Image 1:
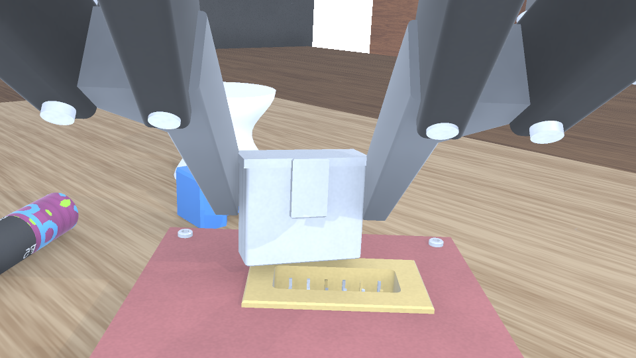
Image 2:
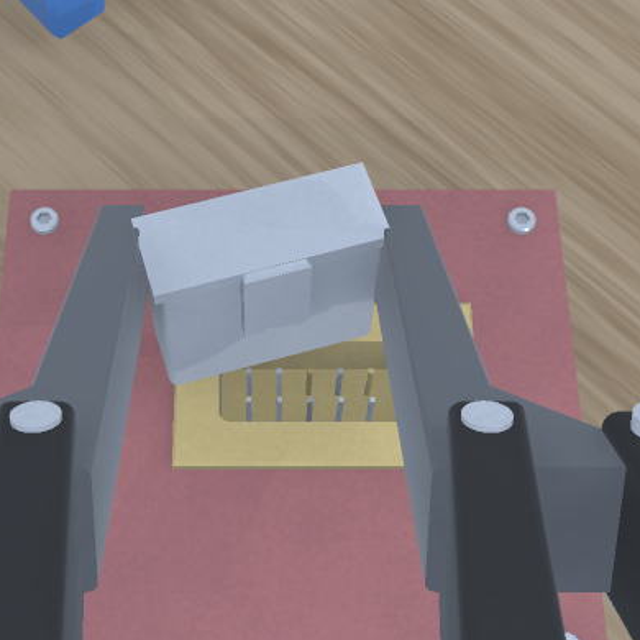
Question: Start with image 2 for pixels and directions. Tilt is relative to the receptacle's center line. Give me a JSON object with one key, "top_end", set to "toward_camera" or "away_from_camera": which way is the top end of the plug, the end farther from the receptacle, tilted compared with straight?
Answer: {"top_end": "away_from_camera"}
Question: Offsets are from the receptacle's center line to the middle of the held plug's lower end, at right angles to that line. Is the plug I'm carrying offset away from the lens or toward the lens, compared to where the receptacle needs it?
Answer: It's offset away from the lens.
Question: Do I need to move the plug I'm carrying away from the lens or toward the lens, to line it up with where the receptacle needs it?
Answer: I need to move it toward the lens.
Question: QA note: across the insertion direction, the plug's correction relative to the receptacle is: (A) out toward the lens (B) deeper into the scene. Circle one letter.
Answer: A
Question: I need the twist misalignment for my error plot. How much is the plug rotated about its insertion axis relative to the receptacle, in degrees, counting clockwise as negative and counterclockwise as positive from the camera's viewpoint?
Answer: 16.5°
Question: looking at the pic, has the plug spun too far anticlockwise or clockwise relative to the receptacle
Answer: anticlockwise
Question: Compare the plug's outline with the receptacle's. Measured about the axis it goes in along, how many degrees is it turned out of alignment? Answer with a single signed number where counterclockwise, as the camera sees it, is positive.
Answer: +16.5 degrees
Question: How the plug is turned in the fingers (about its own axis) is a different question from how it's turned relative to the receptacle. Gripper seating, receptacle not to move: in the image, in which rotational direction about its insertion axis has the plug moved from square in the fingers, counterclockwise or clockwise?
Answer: Counterclockwise
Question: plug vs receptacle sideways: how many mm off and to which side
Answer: 9.1 mm, left
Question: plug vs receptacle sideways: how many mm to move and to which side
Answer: 9.1 mm, right
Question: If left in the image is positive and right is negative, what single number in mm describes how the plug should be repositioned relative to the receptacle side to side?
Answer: -9.1 mm
